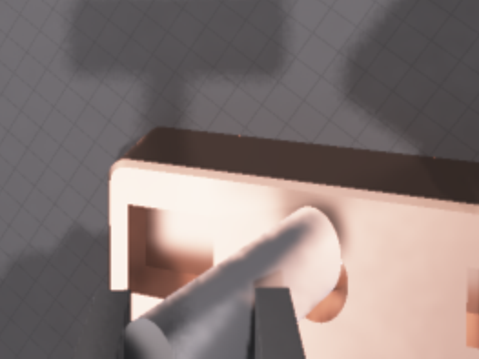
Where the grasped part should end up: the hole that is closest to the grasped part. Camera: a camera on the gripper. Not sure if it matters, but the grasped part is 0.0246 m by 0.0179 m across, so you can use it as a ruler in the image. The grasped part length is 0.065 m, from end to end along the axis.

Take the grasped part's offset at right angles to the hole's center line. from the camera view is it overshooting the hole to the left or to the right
to the left

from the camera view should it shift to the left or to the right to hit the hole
to the right

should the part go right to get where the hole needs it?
yes

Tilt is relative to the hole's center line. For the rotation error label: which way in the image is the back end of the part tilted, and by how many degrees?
Left, 22°

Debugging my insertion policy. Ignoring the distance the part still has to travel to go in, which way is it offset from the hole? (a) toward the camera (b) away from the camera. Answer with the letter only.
a
